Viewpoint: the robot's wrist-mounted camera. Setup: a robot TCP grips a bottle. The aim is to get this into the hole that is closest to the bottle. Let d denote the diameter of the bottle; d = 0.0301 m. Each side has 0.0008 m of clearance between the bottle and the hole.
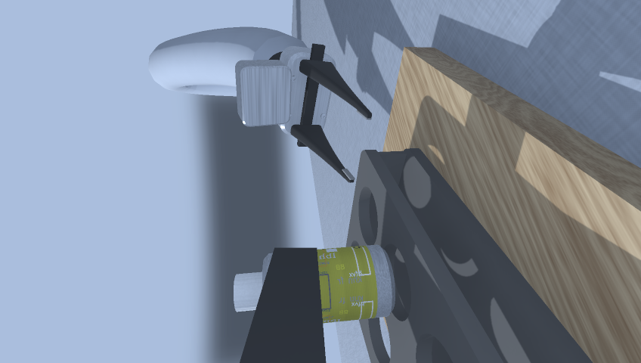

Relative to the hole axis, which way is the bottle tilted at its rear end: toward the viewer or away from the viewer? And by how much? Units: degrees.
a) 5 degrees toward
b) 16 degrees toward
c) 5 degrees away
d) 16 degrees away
c

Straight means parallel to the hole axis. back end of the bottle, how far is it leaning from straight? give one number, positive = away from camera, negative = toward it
+5°

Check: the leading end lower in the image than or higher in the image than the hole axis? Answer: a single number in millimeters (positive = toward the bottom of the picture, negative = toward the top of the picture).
-1.3

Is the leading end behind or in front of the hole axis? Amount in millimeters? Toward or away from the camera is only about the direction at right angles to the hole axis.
behind, 3.7 mm

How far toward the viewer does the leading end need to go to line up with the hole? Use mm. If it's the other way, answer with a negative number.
+3.7

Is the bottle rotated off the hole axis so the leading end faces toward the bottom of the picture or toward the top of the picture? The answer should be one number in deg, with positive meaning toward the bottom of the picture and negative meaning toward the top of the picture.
+1

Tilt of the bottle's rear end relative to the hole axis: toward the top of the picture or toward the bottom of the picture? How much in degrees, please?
up, 1 degree
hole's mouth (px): (394, 281)
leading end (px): (385, 279)
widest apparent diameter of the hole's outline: 78 px
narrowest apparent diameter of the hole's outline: 27 px
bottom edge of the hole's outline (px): (401, 321)
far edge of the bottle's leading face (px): (378, 280)
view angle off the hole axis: 69 degrees
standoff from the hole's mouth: 2.4 mm
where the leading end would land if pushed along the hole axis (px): (390, 278)
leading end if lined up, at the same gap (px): (389, 281)
